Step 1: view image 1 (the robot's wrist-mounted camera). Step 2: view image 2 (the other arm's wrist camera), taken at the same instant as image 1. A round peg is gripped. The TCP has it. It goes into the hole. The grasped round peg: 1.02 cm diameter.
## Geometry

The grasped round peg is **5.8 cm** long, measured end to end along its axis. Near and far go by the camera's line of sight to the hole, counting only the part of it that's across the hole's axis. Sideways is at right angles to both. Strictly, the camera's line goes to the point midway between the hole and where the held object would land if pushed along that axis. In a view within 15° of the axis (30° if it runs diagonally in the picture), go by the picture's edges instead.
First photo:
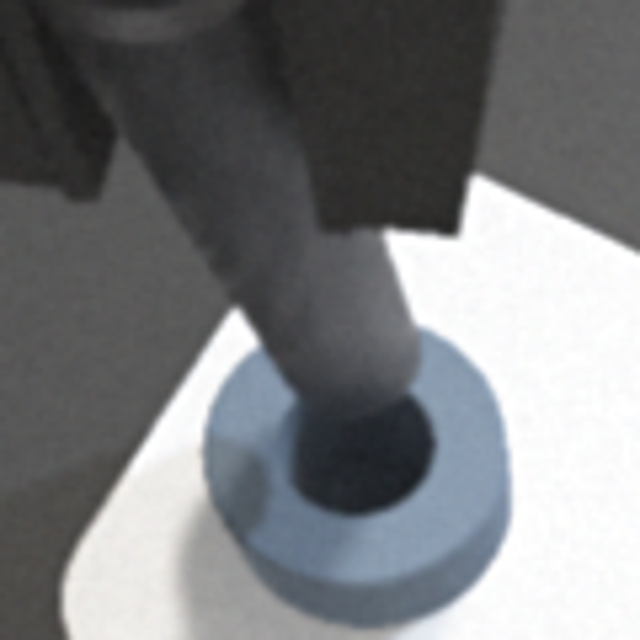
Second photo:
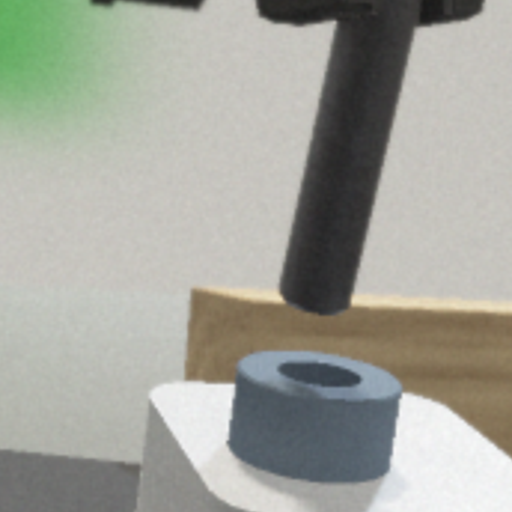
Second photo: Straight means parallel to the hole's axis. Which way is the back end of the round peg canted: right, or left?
It's canted right.
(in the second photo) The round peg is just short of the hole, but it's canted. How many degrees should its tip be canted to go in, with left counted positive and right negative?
-5°
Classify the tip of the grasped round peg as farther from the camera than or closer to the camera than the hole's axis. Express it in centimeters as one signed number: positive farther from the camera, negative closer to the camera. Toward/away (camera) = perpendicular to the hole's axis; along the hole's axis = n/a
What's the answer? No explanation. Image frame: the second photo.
0.28
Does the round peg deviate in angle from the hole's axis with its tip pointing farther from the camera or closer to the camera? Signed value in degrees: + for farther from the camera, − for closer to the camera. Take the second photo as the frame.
6
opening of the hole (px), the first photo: (357, 444)
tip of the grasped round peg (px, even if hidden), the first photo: (350, 352)
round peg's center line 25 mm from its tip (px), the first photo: (287, 223)
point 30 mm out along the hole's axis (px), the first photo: (295, 261)
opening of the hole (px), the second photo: (319, 373)
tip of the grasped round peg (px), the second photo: (312, 303)
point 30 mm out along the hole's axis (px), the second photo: (350, 156)
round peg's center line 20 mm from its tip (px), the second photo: (344, 164)
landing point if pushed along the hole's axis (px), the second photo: (303, 366)
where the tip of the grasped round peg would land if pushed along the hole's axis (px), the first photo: (365, 401)
